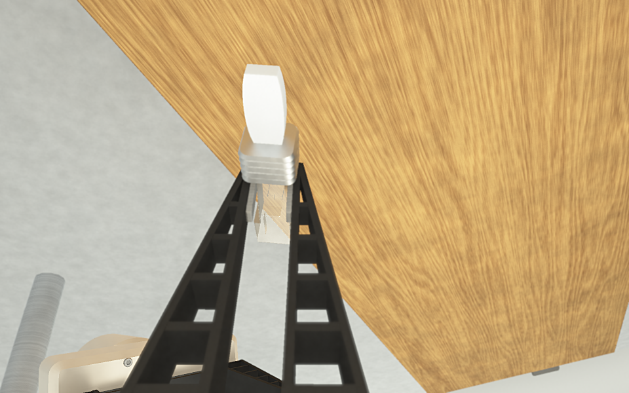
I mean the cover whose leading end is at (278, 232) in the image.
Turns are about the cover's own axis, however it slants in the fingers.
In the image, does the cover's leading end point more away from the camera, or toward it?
Away
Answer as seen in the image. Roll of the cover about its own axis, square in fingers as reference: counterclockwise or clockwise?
Clockwise
